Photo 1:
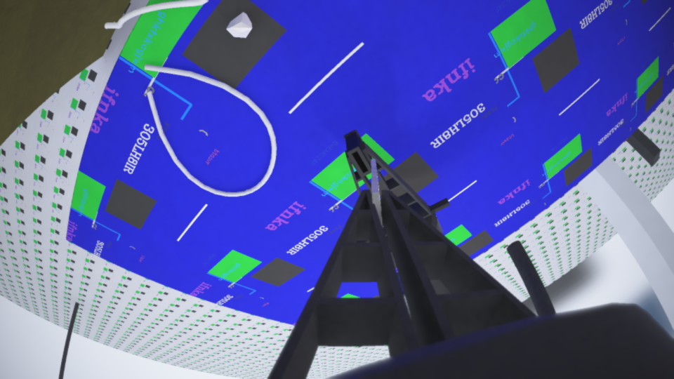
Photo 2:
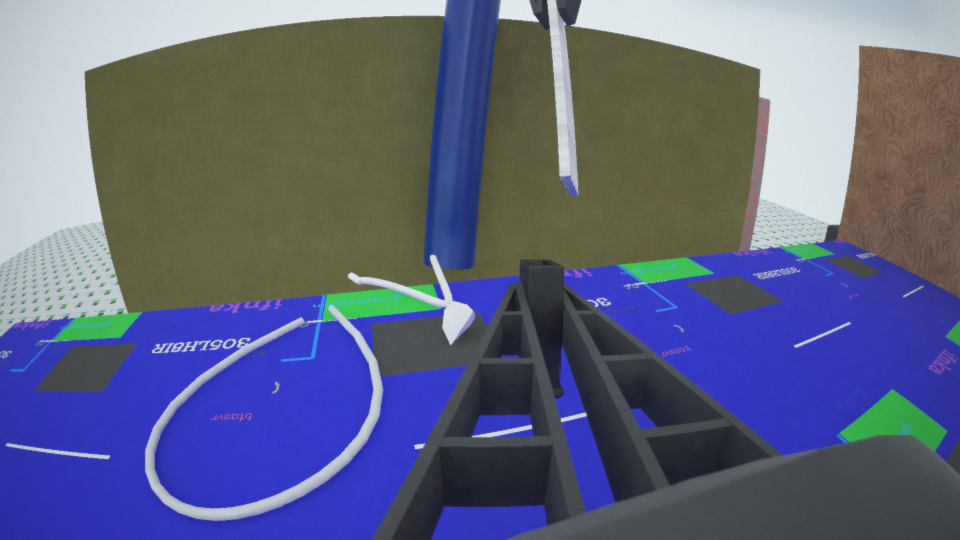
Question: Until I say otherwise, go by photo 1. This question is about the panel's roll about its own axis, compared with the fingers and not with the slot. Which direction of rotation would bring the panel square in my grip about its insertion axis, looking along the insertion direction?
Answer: Clockwise

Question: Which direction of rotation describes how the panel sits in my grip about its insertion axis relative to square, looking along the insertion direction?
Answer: Counterclockwise

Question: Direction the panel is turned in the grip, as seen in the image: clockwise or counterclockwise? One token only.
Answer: counterclockwise

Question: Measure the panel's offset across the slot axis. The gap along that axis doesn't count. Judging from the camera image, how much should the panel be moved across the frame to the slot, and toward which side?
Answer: 9.7 mm toward the left

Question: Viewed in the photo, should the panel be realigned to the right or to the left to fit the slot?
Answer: Left

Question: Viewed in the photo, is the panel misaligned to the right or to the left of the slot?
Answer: Right

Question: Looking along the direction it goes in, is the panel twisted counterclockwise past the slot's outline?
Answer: No.

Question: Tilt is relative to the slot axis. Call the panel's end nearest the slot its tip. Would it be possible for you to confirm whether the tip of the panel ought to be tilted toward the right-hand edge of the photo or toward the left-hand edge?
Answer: It ought to be tilted toward the left-hand edge.

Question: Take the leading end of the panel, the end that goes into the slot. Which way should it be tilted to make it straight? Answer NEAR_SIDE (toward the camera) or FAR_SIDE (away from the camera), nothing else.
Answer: NEAR_SIDE

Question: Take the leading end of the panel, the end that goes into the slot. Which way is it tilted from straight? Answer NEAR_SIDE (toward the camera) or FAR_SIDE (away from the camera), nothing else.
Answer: FAR_SIDE
